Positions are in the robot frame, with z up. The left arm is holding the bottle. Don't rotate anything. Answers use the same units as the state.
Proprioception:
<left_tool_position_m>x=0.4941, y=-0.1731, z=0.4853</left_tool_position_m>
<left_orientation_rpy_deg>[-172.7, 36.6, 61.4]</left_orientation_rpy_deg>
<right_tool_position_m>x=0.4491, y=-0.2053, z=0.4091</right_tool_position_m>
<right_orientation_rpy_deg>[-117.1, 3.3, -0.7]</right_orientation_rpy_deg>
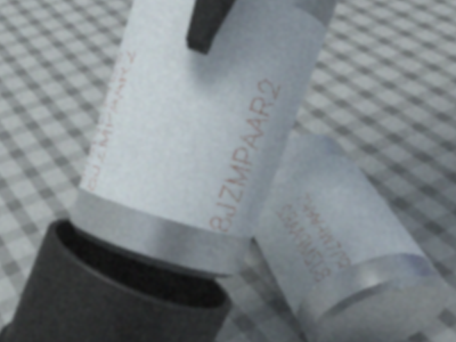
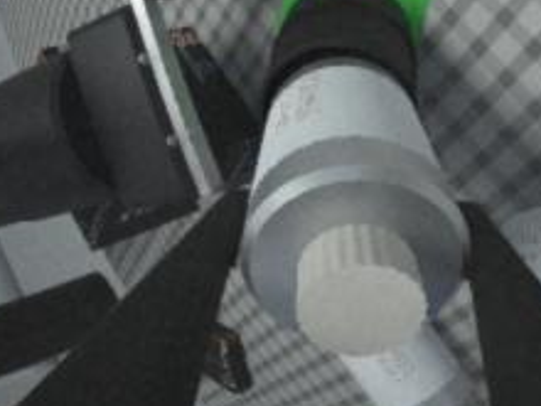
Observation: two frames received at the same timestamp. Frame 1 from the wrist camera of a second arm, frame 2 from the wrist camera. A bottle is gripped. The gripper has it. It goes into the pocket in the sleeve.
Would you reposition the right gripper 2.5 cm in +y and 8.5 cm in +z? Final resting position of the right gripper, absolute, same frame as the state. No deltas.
x=0.4491, y=-0.1803, z=0.4941

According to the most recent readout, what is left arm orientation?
[-172.7, 36.6, 61.4]
